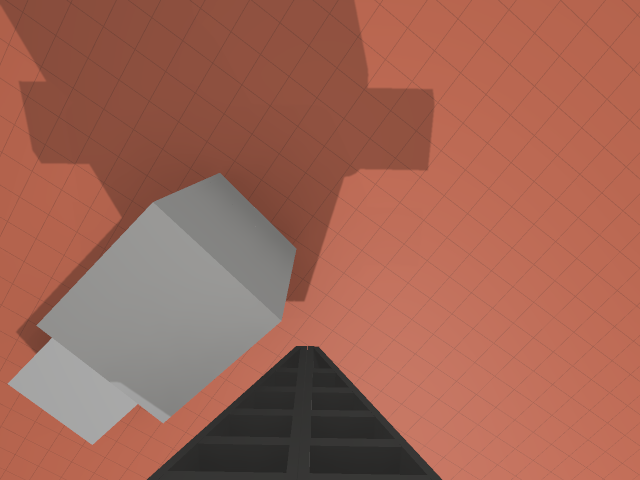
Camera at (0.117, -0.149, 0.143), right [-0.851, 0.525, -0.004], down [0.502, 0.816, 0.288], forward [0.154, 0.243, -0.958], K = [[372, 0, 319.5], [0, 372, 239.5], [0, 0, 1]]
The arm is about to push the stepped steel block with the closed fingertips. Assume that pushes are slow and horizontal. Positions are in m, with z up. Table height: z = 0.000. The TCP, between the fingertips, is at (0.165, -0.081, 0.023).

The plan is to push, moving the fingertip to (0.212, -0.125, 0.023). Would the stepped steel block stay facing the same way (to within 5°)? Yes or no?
No

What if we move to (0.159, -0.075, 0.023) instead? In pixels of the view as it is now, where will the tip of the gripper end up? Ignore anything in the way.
(328, 364)

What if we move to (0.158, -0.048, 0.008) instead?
(362, 387)

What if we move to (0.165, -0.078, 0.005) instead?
(313, 339)

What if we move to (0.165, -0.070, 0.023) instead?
(323, 380)

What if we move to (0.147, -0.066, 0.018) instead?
(366, 359)

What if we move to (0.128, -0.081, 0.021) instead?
(391, 309)
